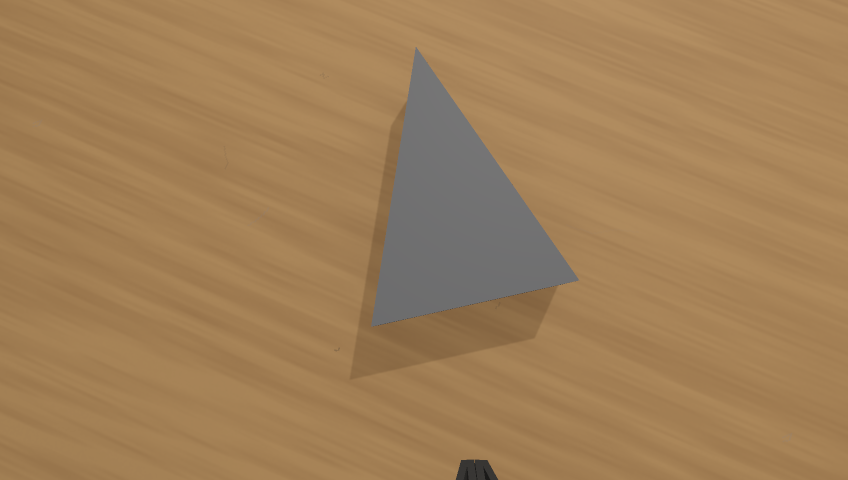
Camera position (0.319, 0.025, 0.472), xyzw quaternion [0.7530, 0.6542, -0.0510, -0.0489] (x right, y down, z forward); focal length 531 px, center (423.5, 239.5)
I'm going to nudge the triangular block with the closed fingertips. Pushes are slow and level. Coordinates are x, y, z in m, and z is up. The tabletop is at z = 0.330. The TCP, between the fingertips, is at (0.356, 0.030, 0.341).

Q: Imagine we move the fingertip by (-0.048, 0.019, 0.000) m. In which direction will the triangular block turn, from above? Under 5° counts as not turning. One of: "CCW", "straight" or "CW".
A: CCW

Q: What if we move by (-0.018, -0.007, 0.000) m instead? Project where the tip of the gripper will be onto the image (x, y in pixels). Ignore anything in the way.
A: (435, 396)

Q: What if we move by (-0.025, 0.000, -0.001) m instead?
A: (458, 362)
